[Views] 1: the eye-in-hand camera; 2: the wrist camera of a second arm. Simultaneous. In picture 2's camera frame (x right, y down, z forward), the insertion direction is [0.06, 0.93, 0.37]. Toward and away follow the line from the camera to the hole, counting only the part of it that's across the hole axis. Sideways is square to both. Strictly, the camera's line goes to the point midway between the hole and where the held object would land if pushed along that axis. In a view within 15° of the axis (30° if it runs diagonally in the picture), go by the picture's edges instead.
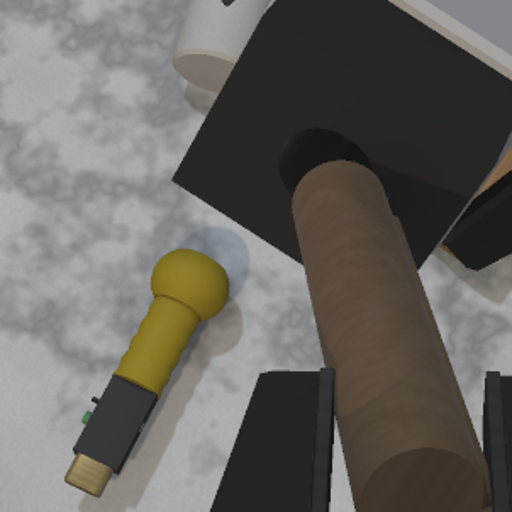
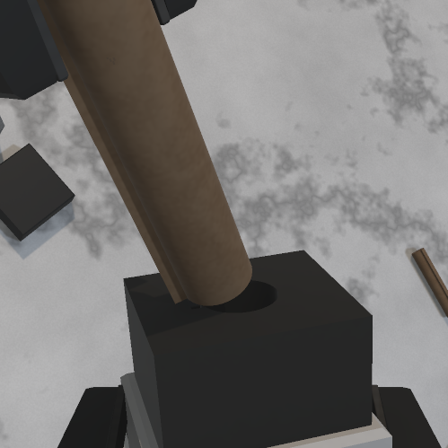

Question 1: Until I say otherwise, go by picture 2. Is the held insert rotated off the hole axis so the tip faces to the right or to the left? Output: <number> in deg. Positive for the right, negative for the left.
13

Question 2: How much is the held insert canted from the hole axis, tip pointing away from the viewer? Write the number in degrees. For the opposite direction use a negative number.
23

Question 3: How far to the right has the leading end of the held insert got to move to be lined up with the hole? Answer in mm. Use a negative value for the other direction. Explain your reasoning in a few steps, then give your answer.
Tip at (217, 278), hole at (238, 295)
Gap along the axis ≈ 2.1 mm
Pushed straight in, it lands at (218, 298)
Its miss has a component of 20.1 px to the left
Scale that way ≈ 9.92 px/mm
Offset = 20.1 / 9.92 = 2.0 mm
So: 2.0

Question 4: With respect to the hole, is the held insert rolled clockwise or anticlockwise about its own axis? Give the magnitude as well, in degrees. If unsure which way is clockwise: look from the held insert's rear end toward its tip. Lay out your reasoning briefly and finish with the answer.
Across its tip, its midline runs from (178, 296) to (255, 261)
Matched to the hole, that would run from (178, 296) to (255, 261)
So it's rolled about 0°
So: 0°
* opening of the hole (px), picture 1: (326, 173)
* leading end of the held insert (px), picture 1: (338, 202)
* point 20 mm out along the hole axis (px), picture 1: (229, 320)
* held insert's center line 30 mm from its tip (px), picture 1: (397, 413)
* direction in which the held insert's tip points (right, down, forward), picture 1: [-0.14, -0.38, 0.91]
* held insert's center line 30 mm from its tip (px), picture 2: (102, 12)
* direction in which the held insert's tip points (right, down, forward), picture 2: [0.27, 0.67, 0.69]
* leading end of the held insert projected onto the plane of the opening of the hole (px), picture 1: (347, 188)

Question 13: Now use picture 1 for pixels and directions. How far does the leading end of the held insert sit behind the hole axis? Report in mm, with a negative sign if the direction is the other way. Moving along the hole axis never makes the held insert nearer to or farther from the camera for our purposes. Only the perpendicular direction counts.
0.1

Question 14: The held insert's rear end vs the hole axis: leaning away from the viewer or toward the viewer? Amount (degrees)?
toward, 20°

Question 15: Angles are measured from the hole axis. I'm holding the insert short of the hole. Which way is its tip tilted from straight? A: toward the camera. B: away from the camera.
B
